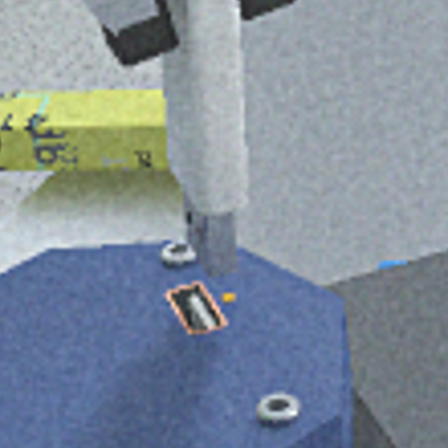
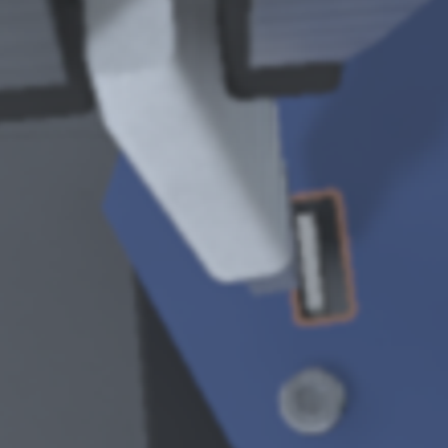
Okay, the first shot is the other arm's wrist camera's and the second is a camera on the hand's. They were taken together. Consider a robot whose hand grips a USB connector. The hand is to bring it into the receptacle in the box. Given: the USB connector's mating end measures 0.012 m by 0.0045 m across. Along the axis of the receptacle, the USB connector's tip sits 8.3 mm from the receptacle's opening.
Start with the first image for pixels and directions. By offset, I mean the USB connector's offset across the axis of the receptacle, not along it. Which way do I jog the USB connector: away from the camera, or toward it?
toward
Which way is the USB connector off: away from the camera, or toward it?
away
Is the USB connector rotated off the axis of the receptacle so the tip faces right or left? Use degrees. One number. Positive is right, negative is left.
-4.5
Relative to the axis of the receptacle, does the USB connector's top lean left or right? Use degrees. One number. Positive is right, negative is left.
4.5
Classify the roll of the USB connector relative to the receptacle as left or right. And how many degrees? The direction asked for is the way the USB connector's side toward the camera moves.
0.0 degrees
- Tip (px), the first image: [211, 256]
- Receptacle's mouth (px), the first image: [195, 308]
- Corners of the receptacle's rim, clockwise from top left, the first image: [168, 293], [198, 284], [223, 324], [192, 333]
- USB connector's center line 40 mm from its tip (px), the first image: [197, 10]
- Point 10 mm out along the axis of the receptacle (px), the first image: [187, 252]
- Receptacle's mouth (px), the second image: [318, 257]
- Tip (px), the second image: [271, 231]
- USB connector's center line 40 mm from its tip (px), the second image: [158, 37]
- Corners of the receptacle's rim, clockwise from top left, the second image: [286, 201], [335, 194], [350, 314], [300, 321]
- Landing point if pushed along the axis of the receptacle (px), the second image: [282, 261]
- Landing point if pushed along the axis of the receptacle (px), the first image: [218, 302]
